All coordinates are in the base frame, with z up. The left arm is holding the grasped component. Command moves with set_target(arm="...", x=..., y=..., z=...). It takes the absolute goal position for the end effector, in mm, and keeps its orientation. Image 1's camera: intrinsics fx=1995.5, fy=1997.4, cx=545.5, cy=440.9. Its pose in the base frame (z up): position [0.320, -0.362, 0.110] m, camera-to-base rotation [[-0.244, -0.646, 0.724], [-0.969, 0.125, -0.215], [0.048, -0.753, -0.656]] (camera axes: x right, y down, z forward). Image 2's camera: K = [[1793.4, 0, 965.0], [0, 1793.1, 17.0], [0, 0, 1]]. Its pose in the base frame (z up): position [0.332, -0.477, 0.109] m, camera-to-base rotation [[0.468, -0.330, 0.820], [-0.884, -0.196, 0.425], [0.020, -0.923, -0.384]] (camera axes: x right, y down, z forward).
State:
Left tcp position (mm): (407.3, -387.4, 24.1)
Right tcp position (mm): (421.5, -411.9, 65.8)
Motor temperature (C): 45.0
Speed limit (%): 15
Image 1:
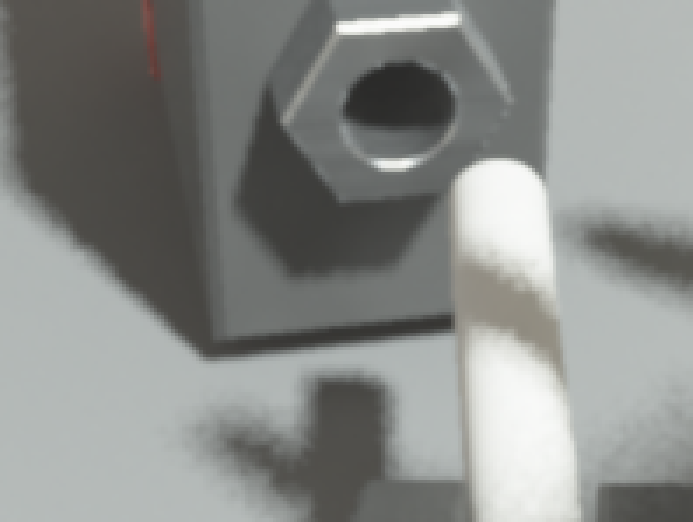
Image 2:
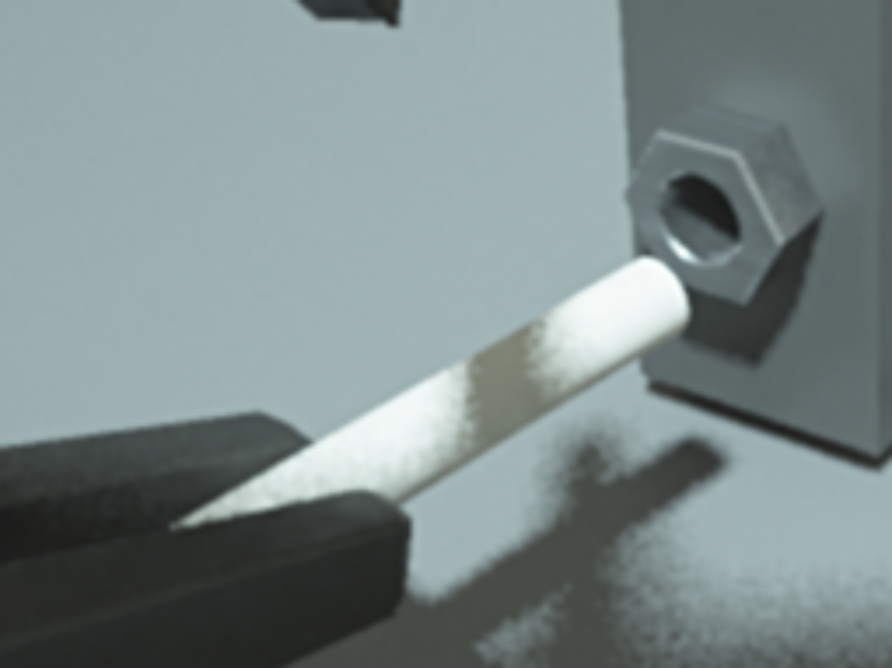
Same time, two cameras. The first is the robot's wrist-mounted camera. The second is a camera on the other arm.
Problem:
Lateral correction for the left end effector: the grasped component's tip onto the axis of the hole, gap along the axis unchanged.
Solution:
set_target(arm="left", x=407.3, y=-382.5, z=24.3)
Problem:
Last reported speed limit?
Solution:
15%
